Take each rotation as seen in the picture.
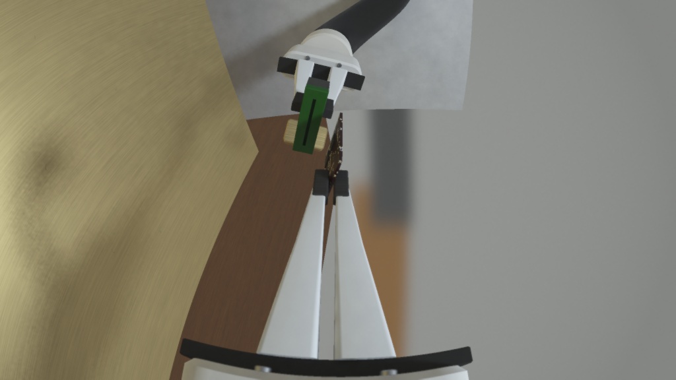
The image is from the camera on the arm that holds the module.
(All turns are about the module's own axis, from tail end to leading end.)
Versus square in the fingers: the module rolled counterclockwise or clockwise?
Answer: clockwise

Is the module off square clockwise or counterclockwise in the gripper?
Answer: clockwise
